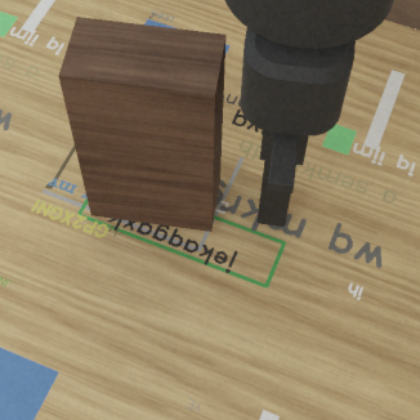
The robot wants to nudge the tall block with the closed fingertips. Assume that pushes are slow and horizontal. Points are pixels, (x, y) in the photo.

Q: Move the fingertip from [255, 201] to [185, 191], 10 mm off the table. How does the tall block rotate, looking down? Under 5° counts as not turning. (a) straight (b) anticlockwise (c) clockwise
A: a

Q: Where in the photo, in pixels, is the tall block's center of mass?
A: [151, 135]

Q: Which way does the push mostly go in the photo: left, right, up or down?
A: left
